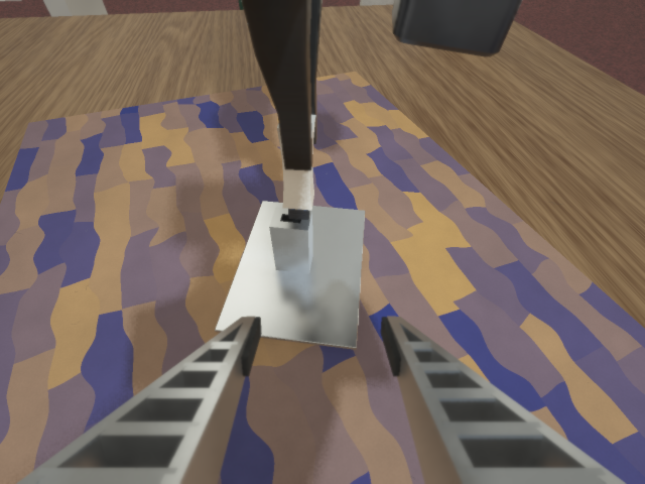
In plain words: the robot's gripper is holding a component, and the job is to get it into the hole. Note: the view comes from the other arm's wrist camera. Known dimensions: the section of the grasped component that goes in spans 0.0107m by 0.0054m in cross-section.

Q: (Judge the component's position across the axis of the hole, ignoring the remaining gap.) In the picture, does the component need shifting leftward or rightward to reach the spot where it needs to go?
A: It needs shifting leftward.
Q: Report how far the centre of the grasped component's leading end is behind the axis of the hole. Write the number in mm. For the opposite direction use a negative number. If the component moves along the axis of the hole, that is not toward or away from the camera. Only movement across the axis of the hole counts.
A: -0.8
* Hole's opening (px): (291, 218)
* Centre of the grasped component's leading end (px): (299, 215)
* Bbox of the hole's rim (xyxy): [279, 213, 302, 223]
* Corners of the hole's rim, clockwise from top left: (282, 213), (302, 215), (300, 223), (279, 221)
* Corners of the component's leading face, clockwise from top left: (290, 211), (309, 213), (308, 220), (289, 218)
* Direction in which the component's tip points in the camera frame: [-0.03, 0.68, 0.74]
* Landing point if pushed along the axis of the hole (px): (299, 219)
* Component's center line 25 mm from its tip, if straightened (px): (297, 177)
